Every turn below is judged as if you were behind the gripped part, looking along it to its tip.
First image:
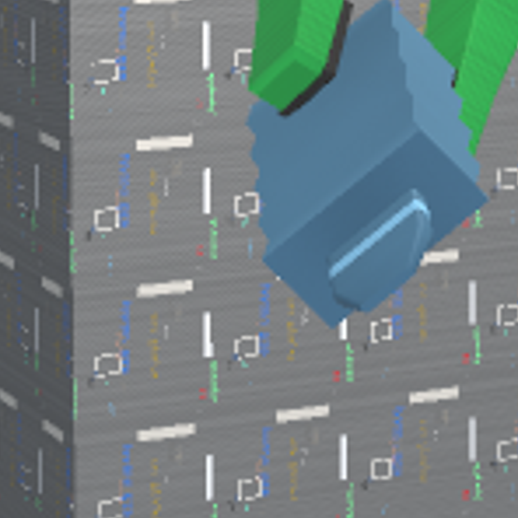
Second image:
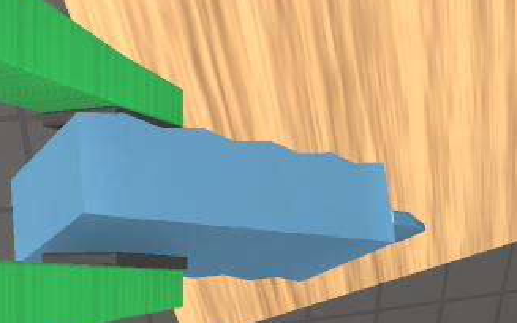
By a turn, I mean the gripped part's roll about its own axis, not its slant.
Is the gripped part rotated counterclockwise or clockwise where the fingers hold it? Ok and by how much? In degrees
counterclockwise, 13°

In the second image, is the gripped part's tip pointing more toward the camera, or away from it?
away
